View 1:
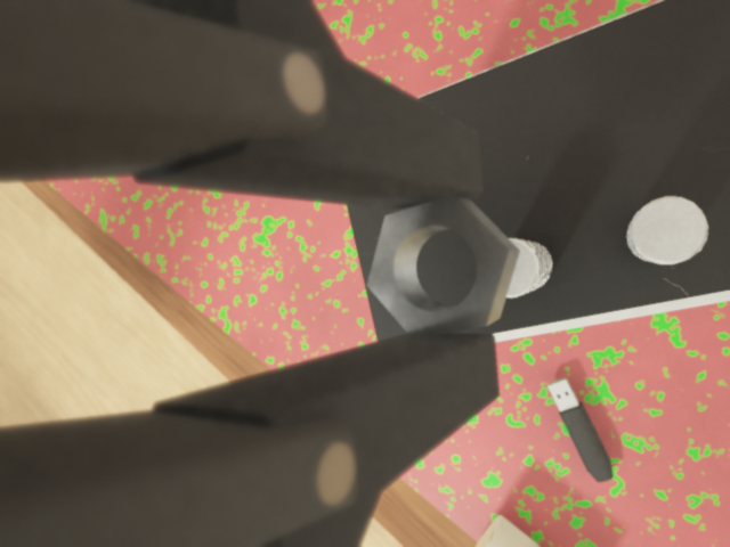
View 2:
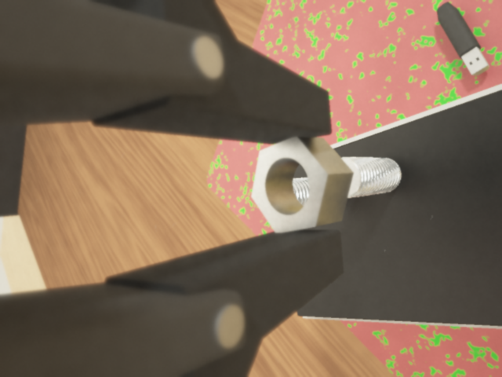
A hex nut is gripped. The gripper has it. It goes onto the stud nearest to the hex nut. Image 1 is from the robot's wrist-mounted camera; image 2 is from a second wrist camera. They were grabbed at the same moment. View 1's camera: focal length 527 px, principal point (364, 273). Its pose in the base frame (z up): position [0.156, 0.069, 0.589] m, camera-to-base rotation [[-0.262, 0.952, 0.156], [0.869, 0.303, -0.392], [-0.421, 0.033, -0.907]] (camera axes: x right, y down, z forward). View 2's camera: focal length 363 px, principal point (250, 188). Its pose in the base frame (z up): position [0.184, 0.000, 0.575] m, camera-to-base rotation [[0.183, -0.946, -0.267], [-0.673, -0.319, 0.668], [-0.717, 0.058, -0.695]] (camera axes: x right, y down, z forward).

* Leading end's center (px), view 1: (452, 267)
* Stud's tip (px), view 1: (507, 268)
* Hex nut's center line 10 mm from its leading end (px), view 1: (434, 268)
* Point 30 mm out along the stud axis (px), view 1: (471, 273)
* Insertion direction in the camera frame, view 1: [0.42, -0.03, 0.91]
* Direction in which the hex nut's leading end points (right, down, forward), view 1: [0.42, -0.03, 0.91]
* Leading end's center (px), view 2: (313, 184)
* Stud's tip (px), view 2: (342, 178)
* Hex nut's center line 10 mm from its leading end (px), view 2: (286, 186)
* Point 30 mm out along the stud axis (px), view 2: (271, 182)
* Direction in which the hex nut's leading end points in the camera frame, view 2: [0.72, -0.06, 0.69]
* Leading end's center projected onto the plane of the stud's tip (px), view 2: (359, 180)
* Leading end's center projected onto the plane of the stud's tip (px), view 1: (481, 265)
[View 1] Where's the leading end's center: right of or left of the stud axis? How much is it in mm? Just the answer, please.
5.2 mm left
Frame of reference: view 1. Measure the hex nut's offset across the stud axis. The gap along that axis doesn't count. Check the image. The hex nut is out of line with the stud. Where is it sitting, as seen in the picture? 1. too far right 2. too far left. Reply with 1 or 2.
2
